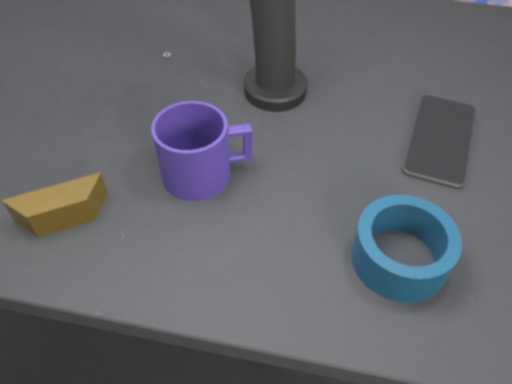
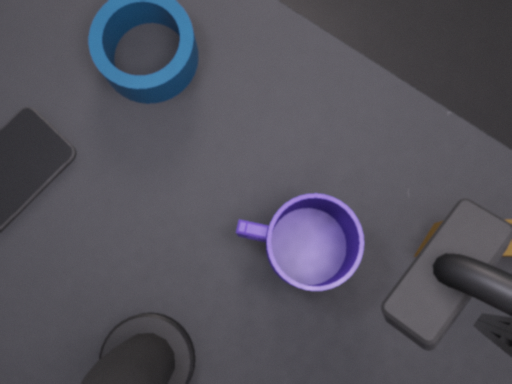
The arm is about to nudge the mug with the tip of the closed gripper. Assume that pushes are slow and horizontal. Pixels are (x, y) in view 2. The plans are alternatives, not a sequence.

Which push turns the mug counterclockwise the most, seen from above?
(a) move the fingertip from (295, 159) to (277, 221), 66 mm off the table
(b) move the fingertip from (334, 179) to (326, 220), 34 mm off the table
(a)
